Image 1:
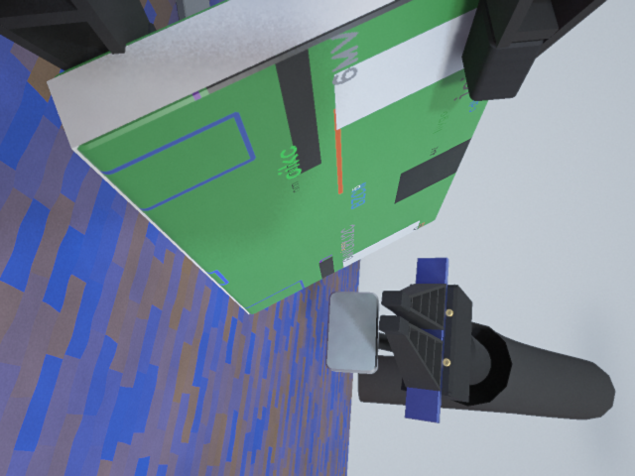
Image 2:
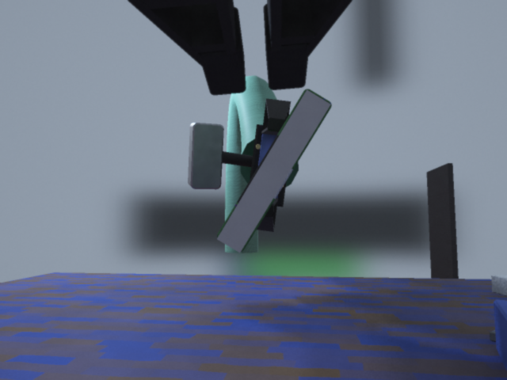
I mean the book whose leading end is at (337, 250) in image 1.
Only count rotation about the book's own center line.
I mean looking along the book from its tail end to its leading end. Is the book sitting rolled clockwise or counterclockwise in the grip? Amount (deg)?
24° counterclockwise

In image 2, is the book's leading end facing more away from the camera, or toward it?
toward

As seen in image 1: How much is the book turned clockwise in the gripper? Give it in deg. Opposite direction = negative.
-24

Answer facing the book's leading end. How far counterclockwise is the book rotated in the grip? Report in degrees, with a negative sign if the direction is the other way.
-24

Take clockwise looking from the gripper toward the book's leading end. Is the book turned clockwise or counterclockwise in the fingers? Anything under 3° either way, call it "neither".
counterclockwise
